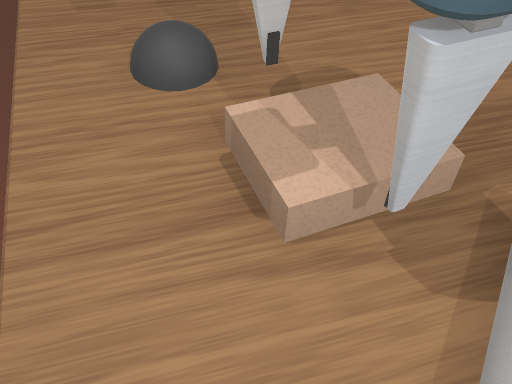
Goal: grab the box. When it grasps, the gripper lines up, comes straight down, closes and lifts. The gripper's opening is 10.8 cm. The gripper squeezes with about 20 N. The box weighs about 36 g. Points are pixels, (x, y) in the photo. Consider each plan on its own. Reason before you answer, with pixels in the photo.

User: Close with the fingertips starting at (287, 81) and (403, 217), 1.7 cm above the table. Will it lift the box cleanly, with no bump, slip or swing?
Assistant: Way in: clear.
The fingers overlap it by 0.6 cm from their tips.
Width at the pads: 7.2 cm
Once gripped, the pads press on it head-on.
Weight: about 36 g
Center of mass: (336, 148), 0.1 cm horizontally from the middle of where it's gripped
The pads can hold that.
Answer: Yes

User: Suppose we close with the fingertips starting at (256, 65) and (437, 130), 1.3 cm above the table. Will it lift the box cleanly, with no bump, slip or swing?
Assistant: Way in: clear.
The fingers overlap it by 0.9 cm from their tips.
They meet a corner or a slope.
That's too steep for friction to hold.
Answer: No

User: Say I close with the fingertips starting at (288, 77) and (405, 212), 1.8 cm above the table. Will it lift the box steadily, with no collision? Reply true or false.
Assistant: Way in: clear.
The fingers overlap it by 0.5 cm from their tips.
Width at the pads: 7.2 cm
Once gripped, the pads press on it head-on.
Weight: about 36 g
Center of mass: (336, 148), 0.1 cm horizontally from the middle of where it's gripped
The pads can hold that.
Answer: true

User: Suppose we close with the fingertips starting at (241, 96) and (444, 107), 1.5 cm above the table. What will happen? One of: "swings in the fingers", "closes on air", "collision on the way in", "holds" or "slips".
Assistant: Way in: clear.
The fingers overlap it by 0.7 cm from their tips.
They meet a corner or a slope.
That's too steep for friction to hold.
Answer: slips

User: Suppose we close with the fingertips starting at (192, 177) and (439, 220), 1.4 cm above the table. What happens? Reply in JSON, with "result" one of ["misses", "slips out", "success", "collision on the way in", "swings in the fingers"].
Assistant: Way in: clear.
The fingers overlap it by 0.9 cm from their tips.
They meet a corner or a slope.
That's too steep for friction to hold.
Answer: {"result": "slips out"}

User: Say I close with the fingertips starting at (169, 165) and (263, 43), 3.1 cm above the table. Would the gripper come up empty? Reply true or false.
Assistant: Way in: clear.
Between the pads: nothing. They close 0.9 cm short of it.
Answer: true
